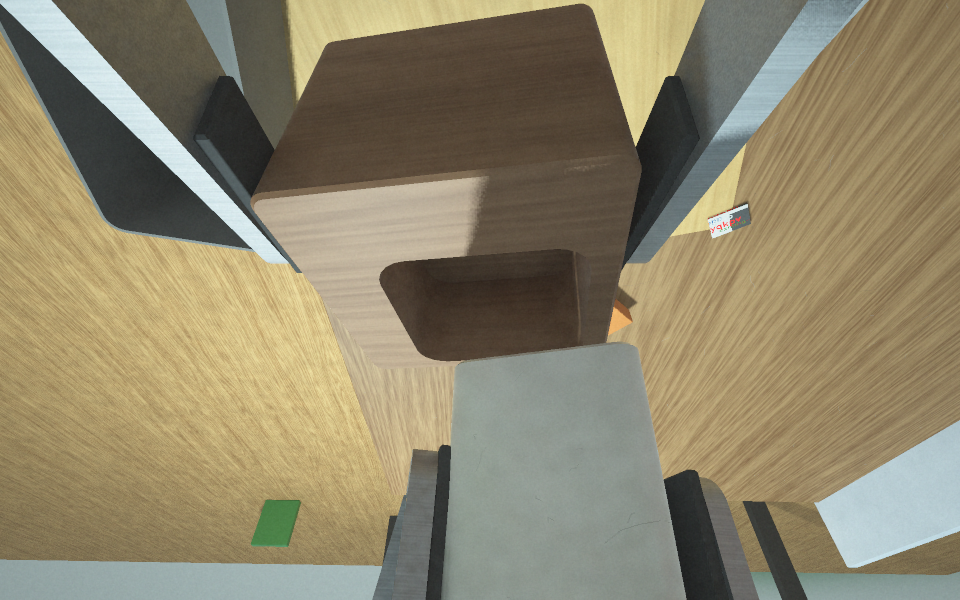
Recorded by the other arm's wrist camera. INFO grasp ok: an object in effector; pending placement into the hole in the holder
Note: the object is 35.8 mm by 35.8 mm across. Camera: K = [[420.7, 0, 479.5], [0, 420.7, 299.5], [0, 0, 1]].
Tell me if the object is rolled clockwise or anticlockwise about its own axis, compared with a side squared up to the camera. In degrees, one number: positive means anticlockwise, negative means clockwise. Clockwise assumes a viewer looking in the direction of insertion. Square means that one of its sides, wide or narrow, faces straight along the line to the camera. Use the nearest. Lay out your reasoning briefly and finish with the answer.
Across its leading end, its midline runs from [482, 390] to [635, 374]
Square to the camera, that would run from [479, 385] to [635, 379]
So it's rolled about 9° anticlockwise
=> 9
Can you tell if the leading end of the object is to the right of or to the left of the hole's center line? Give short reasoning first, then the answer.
Leading end at [554, 382], hole at [491, 316]
Gap along the axis ≈ 13.6 mm
Pushed straight in, it lands at [550, 329]
Its miss has a component of 58.3 px to the right
Scale that way ≈ 4.27 px/mm
Offset = 58.3 / 4.27 = 13.7 mm
=> right
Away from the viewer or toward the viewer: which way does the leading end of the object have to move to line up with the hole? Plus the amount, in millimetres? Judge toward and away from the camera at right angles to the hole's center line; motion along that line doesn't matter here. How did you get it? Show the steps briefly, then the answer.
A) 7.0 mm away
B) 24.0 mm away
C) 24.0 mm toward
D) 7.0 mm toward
Leading end at [554, 382], hole at [491, 316]
Gap along the axis ≈ 13.6 mm
Pushed straight in, it lands at [550, 329]
Its miss has a component of 15.6 px away from the viewer
Scale that way ≈ 2.23 px/mm
Offset = 15.6 / 2.23 = 7.0 mm
=> D
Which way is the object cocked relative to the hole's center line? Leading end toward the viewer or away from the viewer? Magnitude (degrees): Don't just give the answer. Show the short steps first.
If it were straight, the object would be seen about 66° from end-on
It's seen about 69° from end-on
Its back end leans 69 - 66 = 3° away from the viewer, so its leading end points toward the viewer
=> 3° toward
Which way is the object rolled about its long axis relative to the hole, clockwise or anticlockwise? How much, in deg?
11° anticlockwise
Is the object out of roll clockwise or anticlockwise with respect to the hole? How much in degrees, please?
11° anticlockwise
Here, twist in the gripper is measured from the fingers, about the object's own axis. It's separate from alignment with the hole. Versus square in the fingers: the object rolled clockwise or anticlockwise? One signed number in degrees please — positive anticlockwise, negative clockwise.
30
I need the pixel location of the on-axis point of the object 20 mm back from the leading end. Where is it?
[562, 479]
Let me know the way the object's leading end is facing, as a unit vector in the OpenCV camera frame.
[0.02, -0.85, 0.53]
